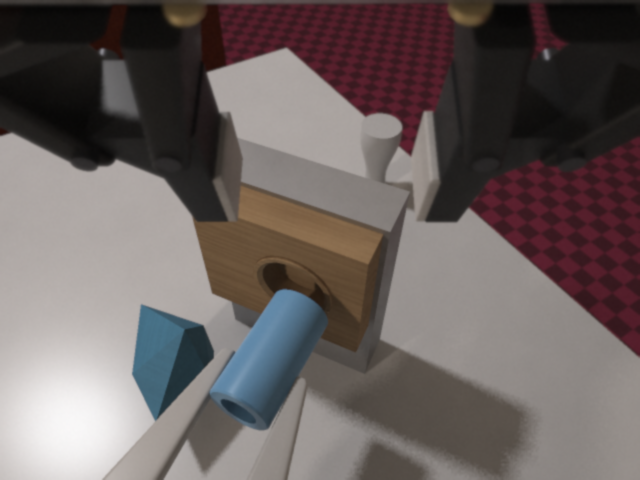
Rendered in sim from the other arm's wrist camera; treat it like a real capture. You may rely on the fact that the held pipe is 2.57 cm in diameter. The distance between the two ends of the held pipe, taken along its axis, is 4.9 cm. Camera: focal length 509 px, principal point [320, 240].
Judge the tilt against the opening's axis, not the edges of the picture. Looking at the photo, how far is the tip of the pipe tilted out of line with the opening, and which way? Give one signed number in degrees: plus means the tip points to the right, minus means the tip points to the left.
2°
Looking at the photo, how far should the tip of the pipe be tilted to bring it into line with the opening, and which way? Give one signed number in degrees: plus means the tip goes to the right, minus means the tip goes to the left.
-2°
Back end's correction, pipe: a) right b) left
a
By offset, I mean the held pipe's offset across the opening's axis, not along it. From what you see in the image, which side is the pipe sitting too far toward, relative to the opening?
The right
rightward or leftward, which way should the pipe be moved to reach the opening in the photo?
leftward
